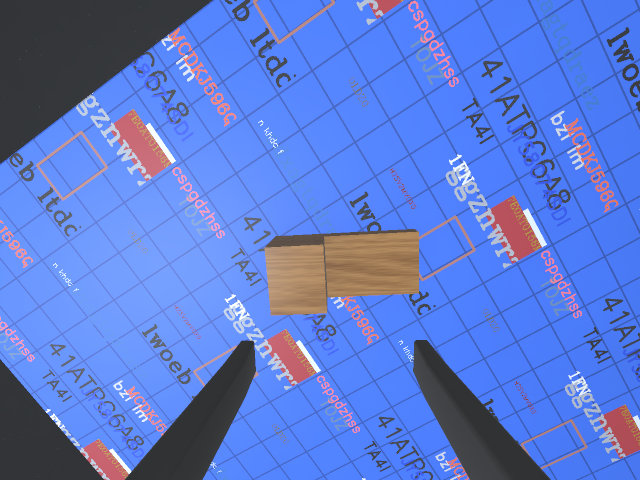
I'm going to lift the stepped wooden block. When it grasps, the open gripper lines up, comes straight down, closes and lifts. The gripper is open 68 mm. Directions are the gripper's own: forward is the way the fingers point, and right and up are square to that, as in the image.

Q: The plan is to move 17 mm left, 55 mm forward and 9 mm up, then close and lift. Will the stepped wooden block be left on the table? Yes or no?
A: No

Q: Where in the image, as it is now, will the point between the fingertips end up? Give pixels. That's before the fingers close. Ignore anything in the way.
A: [304, 293]

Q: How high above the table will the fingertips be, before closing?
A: 29 mm

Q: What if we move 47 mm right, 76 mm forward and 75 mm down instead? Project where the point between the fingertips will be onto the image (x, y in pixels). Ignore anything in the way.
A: [402, 397]

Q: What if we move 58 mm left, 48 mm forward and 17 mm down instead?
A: [234, 339]

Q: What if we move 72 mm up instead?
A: [331, 186]
